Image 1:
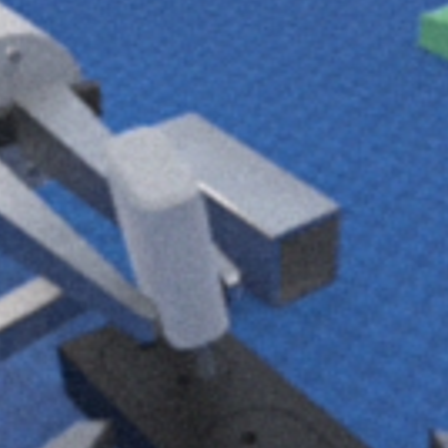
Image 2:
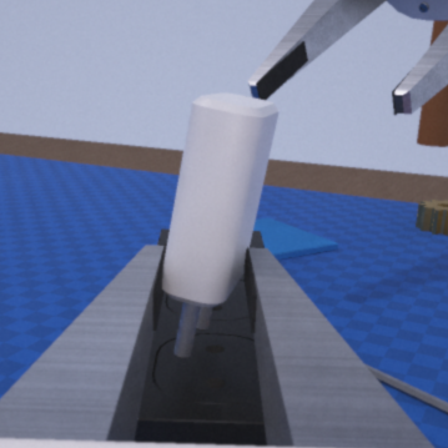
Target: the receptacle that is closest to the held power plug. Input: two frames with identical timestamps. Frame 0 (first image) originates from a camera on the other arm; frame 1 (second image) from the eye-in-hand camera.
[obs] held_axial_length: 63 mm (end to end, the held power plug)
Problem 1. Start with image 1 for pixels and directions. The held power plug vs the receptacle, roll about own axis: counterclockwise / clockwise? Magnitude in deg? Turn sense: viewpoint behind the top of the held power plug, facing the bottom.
14 degrees clockwise
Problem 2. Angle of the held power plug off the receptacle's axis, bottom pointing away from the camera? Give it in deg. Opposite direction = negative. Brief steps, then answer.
If it were straight, the held power plug would be seen about 51° from end-on
It's seen about 47° from end-on
Its top leans 51 - 47 = 4° towards the camera, so its bottom points away from the camera
Answer: 4
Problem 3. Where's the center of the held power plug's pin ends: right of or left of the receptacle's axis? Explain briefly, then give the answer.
Bottom at (193, 352), receptacle at (165, 362)
Gap along the axis ≈ 4.1 mm
Pushed straight in, it lands at (194, 364)
Its miss has a component of 28.5 px right
Scale that way ≈ 3.49 px/mm
Offset = 28.5 / 3.49 = 8.2 mm
Answer: right
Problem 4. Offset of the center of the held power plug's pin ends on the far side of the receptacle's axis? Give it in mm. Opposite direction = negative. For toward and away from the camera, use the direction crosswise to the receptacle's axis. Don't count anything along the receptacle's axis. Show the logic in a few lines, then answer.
Image 1: bottom at (193, 352), receptacle at (165, 362)
Image 2: bottom at (191, 340), receptacle at (214, 365)
Let g be the gap along the axis, d the offset away from image 1's camera, and s the offset to the right in image 1
s ≈ 8.2 mm
In image 1 it looks 2.2 mm out along the axis: 0.77 g + 0.64 d - 0.01 s = 2.2
In image 2 it looks 6.1 mm out along the axis: 0.89 g - 0.39 d + 0.24 s = 6.1
Solving: g = 4.1 mm, d = -1.3 mm
Answer: -1.3
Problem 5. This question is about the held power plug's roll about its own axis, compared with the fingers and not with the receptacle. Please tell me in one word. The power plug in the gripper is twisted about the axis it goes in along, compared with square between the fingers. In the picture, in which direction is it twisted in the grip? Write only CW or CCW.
CW
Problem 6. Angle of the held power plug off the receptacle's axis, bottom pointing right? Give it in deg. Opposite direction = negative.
8
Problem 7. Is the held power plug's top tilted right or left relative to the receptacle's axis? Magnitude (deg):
8 degrees left
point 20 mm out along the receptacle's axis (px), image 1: (161, 305)
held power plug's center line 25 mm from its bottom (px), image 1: (177, 285)
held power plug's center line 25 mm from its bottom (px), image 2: (209, 252)
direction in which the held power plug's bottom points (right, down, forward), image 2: [-0.18, 0.93, 0.33]
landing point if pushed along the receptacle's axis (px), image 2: (191, 354)
